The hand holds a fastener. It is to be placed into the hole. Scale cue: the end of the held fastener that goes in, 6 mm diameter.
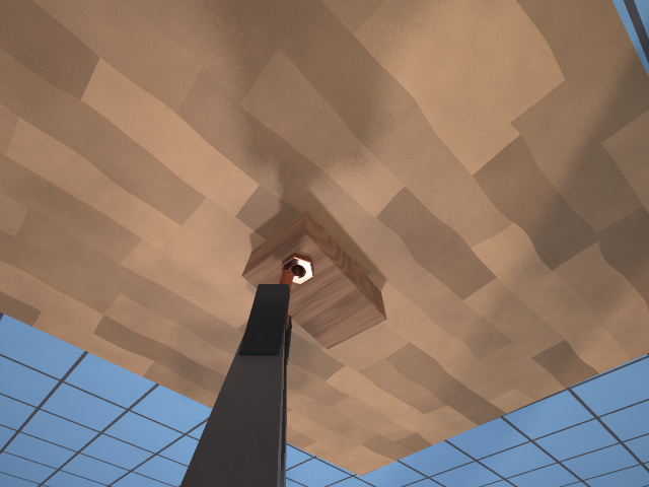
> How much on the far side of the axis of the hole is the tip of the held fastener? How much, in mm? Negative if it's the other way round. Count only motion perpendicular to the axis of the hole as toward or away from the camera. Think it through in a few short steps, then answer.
Tip at [287, 274], hole at [297, 271]
Gap along the axis ≈ 2.1 mm
Pushed straight in, it lands at [288, 271]
Its miss has a component of 1.7 px away from the camera
Scale that way ≈ 1.61 px/mm
Offset = 1.7 / 1.61 = 1.1 mm
Final answer: 1.1

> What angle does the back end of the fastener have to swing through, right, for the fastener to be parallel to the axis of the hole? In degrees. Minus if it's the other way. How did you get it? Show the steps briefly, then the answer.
Tip at [287, 274]
10 mm back along its center line: [284, 286]
If it were straight, that would be at [284, 287]
The difference has a component of 0.3 px left
At about 2.19 px/mm, that's 0.3 / 2.19 = 0.1 mm
Its back end leans asin(0.1 / 10) = 1° that way, so its tip points right
Final answer: 1

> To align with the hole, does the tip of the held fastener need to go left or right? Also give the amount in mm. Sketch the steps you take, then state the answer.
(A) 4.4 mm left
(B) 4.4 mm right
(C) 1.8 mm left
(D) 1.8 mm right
Tip at [287, 274], hole at [297, 271]
Gap along the axis ≈ 2.1 mm
Pushed straight in, it lands at [288, 271]
Its miss has a component of 9.0 px left
Scale that way ≈ 2.03 px/mm
Offset = 9.0 / 2.03 = 4.4 mm
Final answer: B

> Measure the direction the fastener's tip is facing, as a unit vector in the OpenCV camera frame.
[0.02, -0.49, 0.87]

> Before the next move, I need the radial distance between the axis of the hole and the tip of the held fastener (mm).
4.5 mm
